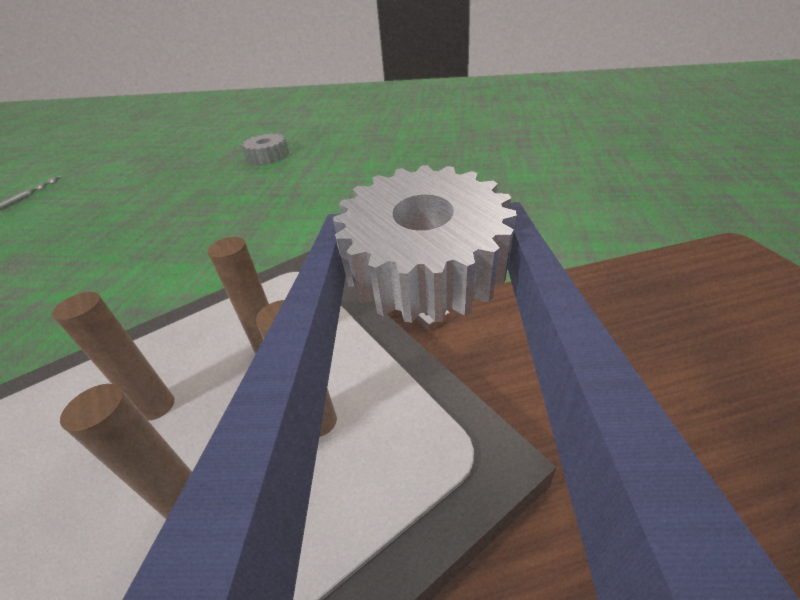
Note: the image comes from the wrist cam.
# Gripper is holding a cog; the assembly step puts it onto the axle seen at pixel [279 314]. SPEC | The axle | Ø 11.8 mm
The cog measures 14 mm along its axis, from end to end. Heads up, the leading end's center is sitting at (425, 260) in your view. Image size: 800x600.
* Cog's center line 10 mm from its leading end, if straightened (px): (423, 223)
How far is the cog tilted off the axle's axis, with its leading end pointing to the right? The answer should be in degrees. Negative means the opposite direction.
1
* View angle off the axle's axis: 51 deg
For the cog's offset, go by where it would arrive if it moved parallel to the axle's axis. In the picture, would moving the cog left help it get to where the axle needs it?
Yes
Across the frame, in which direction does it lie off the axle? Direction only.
right
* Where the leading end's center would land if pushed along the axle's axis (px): (426, 295)
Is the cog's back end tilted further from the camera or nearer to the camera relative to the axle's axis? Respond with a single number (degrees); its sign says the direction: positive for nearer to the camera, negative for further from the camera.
6
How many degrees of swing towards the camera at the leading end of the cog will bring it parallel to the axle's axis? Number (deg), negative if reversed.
6
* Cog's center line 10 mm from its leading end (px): (423, 226)
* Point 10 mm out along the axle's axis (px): (267, 284)
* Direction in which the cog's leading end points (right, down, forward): [0.08, 0.68, 0.73]
